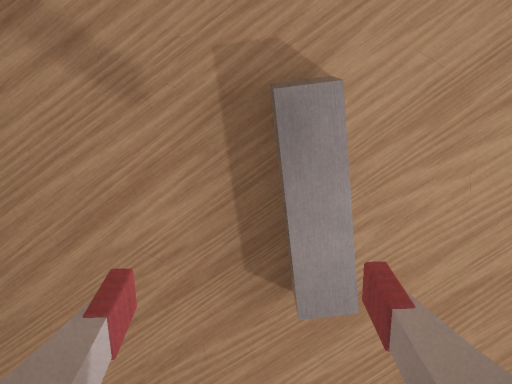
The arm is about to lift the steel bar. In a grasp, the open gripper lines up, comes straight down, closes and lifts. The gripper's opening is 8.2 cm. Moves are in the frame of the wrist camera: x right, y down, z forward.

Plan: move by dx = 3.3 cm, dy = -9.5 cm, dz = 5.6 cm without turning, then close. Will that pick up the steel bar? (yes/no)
no

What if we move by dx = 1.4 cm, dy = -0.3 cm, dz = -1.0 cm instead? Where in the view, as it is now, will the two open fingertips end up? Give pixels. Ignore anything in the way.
(169, 285) and (410, 279)

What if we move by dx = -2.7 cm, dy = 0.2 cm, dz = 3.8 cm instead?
(96, 274) and (282, 269)
